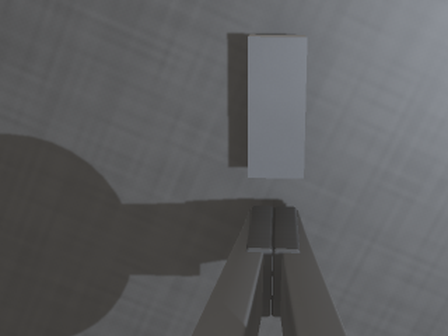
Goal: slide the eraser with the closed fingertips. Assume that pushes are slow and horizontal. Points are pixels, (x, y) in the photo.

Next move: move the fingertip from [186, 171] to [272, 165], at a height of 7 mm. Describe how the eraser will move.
It slides, and turns counterclockwise by about 30° (seen from above).
